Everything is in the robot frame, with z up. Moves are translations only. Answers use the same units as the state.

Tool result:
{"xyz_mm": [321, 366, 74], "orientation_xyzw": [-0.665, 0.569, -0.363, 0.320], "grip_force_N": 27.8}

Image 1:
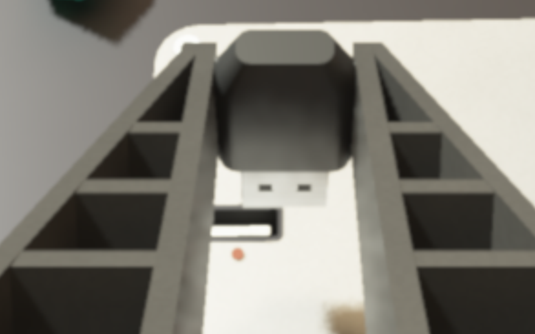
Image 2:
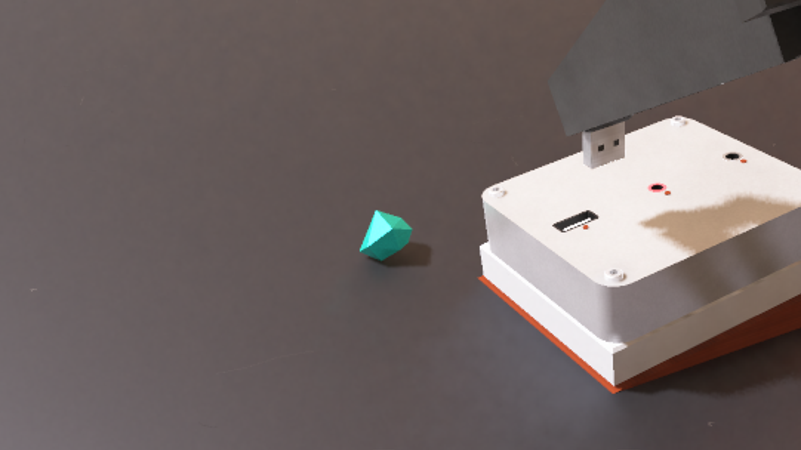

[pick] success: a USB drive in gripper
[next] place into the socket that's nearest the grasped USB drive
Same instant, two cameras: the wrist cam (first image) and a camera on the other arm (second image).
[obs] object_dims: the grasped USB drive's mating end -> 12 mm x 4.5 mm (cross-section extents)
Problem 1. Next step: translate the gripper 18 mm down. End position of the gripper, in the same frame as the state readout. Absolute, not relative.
[321, 366, 56]

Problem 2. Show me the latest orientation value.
[-0.665, 0.569, -0.363, 0.320]
